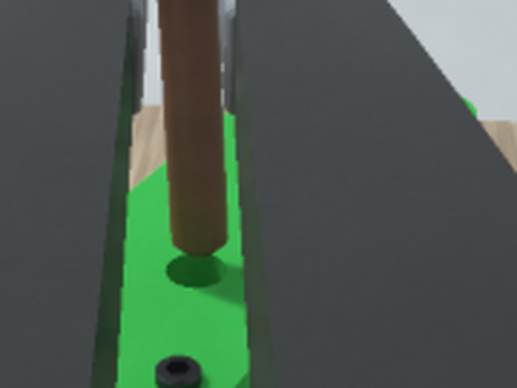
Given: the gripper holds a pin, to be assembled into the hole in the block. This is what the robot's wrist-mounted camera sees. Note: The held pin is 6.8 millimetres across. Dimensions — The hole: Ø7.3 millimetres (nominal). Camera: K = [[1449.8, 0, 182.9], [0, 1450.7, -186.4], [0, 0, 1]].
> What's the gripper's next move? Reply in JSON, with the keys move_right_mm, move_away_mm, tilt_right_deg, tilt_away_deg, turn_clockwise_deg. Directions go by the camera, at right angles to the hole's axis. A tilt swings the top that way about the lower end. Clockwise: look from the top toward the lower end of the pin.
{"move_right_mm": -0.5, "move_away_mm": 0.5, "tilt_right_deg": 2, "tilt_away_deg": 0, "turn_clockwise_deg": 0}
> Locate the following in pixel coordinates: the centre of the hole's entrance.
[196, 270]
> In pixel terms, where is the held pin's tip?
[200, 246]
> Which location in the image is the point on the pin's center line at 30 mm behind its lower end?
[188, 9]
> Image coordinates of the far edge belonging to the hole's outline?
[196, 252]
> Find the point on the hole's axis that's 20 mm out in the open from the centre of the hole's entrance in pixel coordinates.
[194, 116]
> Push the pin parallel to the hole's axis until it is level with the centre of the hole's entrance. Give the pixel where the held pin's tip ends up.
[200, 272]
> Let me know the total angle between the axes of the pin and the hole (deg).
2°
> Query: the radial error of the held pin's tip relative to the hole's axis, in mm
0.7 mm
